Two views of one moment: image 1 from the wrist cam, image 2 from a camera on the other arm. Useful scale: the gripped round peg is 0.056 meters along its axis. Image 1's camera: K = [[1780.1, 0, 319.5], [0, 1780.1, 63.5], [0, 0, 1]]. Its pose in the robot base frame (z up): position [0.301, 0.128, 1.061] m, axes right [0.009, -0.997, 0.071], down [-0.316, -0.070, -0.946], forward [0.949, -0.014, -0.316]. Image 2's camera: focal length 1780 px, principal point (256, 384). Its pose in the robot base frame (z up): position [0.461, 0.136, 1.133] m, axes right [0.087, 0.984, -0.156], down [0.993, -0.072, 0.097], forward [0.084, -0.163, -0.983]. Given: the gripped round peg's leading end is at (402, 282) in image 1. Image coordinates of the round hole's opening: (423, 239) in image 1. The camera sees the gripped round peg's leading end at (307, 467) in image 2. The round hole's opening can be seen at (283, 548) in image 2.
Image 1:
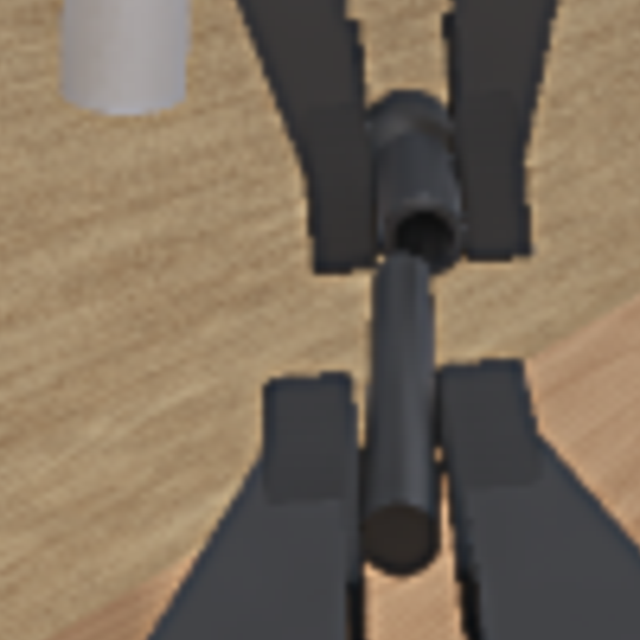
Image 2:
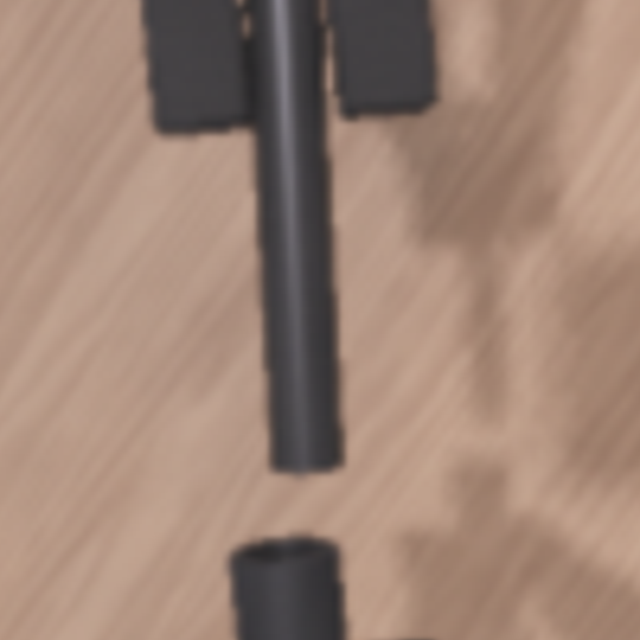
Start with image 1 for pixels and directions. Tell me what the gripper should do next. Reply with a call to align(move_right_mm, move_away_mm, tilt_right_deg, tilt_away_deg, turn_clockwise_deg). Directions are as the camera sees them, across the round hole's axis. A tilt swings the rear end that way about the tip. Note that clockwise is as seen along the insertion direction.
align(3.0, -2.2, 2, 0, 0)
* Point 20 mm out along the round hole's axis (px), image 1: (433, 307)
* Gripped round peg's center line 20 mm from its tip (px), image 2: (296, 244)
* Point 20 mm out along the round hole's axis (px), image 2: (261, 325)
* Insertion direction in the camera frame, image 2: [0.10, 0.98, 0.15]
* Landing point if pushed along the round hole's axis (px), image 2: (314, 539)
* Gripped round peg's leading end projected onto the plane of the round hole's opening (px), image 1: (400, 260)
